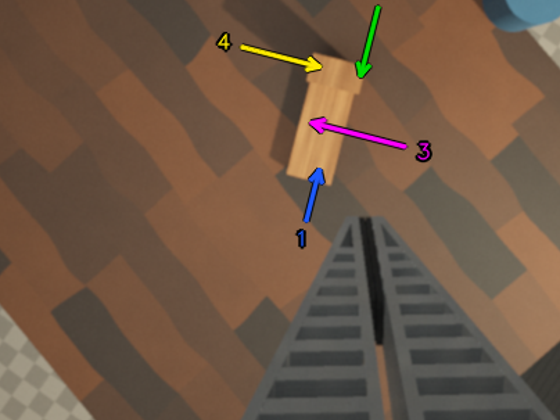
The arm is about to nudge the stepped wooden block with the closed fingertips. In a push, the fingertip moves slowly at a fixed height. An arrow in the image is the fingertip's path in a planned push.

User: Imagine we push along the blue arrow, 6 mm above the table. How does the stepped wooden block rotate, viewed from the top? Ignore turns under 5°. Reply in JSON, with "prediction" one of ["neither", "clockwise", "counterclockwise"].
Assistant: {"prediction": "neither"}
